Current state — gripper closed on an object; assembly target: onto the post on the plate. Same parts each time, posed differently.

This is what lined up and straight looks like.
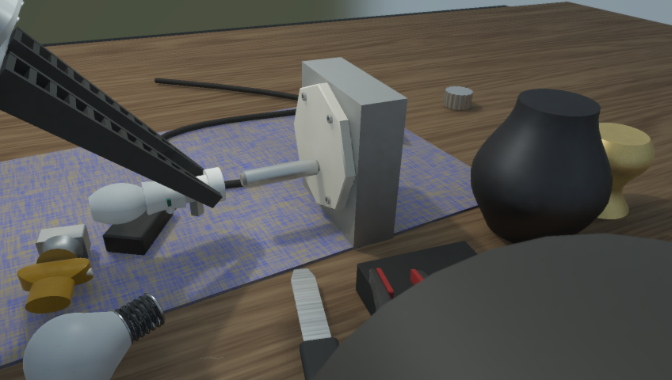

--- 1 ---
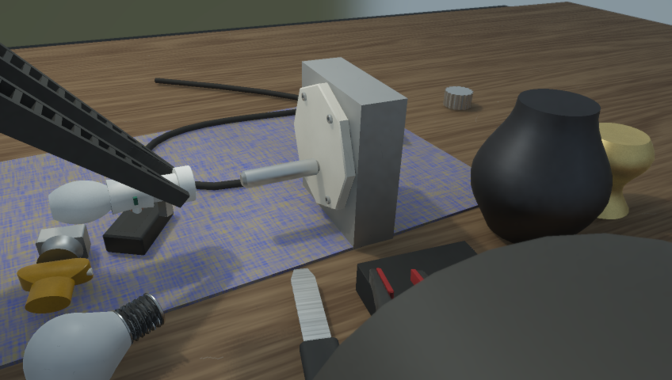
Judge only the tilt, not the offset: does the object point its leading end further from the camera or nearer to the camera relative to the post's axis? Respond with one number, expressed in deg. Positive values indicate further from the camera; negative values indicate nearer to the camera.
3
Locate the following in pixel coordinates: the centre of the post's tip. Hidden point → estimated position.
[241, 180]
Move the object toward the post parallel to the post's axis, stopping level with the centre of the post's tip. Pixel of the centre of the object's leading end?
[242, 173]

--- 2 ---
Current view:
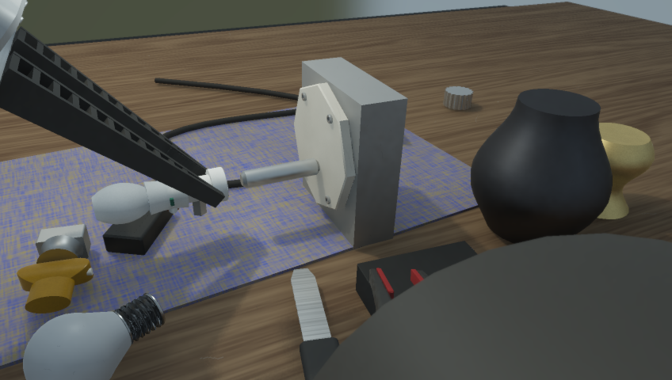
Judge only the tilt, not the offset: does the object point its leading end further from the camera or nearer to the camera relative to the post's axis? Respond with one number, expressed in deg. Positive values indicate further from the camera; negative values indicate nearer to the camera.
0
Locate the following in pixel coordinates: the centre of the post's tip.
[241, 180]
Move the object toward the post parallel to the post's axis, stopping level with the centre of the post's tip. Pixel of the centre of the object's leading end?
[241, 180]

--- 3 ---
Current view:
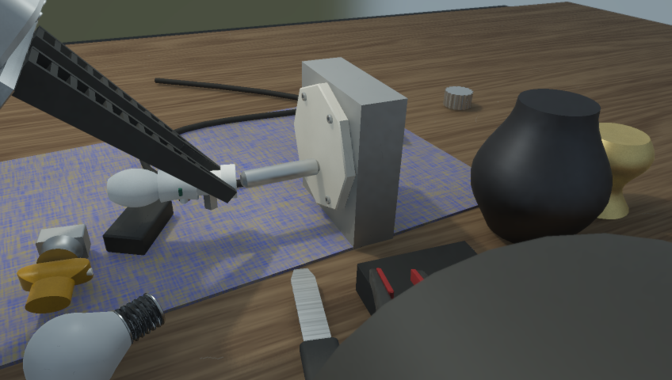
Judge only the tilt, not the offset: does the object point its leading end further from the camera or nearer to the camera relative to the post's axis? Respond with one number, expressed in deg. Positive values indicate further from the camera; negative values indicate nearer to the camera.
-12
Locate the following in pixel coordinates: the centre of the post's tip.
[241, 180]
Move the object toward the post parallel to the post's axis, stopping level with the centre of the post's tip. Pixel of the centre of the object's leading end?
[241, 180]

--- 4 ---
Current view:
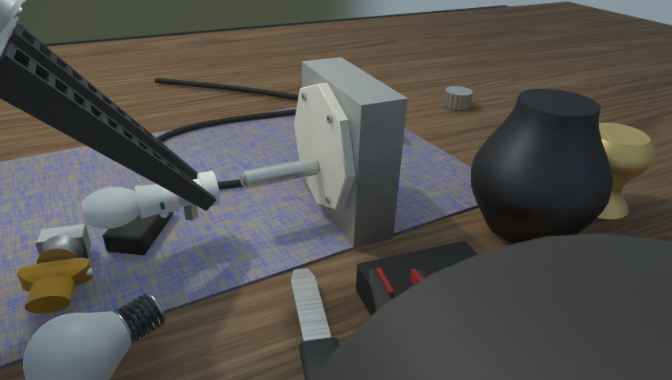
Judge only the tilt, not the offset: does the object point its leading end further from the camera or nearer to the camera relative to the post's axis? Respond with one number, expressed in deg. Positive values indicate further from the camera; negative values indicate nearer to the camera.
0
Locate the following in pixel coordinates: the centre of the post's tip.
[241, 180]
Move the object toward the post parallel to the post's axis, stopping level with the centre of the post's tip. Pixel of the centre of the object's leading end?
[241, 182]
